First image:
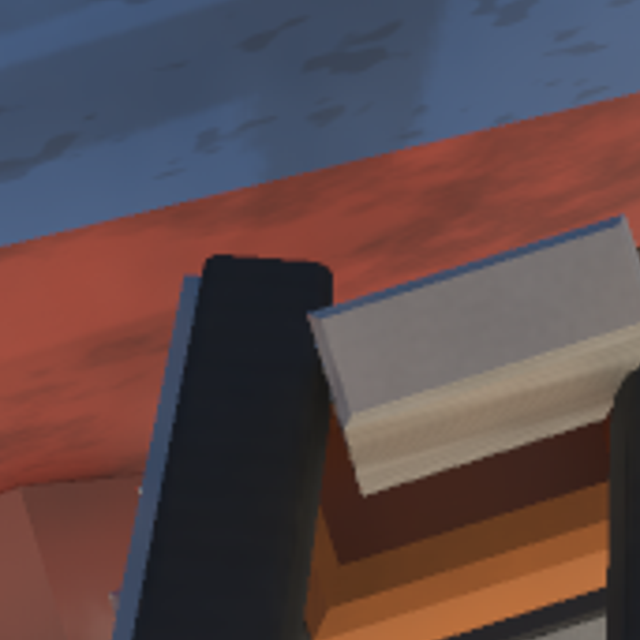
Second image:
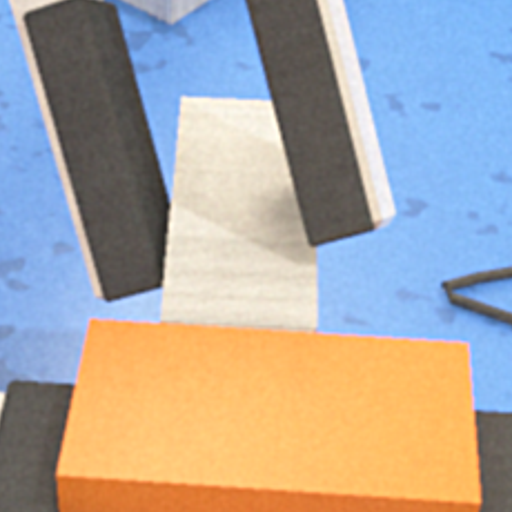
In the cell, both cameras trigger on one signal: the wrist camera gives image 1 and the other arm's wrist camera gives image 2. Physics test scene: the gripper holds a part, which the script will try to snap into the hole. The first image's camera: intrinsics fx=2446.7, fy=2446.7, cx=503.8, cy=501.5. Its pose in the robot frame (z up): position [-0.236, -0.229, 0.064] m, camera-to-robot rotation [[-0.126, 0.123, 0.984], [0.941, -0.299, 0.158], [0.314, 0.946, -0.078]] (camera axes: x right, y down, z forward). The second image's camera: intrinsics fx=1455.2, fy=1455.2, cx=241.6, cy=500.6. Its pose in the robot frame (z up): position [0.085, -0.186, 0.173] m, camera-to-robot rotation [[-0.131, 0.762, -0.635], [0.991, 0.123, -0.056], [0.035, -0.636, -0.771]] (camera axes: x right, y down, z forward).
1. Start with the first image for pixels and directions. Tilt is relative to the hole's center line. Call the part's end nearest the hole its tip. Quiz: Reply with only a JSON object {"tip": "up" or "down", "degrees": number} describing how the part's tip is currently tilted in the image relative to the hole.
{"tip": "up", "degrees": 5}
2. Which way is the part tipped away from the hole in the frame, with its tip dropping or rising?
rising
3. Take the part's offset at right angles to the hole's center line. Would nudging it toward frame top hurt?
Yes
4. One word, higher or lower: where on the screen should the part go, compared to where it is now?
lower
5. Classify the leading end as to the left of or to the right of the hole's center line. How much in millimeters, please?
right, 0.2 mm
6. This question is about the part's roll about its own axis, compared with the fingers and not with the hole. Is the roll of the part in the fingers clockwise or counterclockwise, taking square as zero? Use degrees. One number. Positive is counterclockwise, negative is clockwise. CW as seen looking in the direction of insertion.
22
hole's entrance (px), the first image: x=464, y=444
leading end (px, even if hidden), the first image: x=469, y=414
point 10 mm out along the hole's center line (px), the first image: x=466, y=419
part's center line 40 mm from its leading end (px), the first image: x=482, y=339
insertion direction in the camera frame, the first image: [-0.04, 0.17, 0.98]
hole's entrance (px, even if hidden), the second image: x=230, y=390
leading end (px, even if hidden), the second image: x=237, y=347
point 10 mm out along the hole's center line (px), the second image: x=235, y=338
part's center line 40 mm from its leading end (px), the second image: x=246, y=151
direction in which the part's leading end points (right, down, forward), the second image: [-0.03, 0.78, -0.63]
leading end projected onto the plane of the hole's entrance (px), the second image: x=233, y=393
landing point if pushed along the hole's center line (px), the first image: x=466, y=436
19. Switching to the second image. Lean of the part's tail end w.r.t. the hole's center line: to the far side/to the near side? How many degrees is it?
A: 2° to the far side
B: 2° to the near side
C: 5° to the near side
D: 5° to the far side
C
